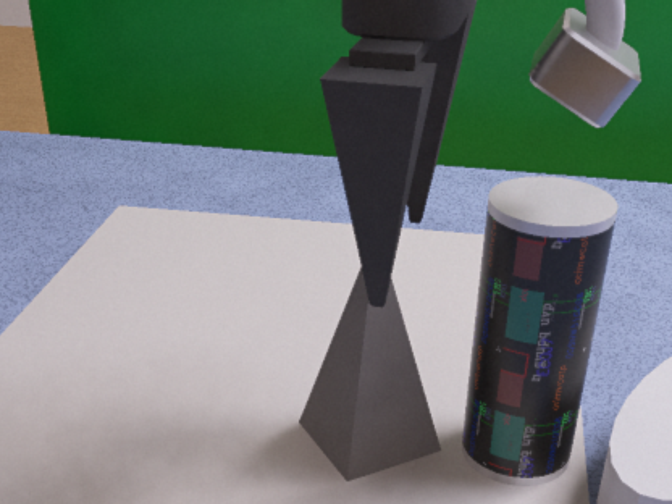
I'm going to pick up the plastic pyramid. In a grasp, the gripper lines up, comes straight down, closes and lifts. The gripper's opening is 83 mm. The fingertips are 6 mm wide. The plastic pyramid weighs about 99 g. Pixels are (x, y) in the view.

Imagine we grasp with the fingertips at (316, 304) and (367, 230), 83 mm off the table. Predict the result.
The fingers miss it, and close on air.
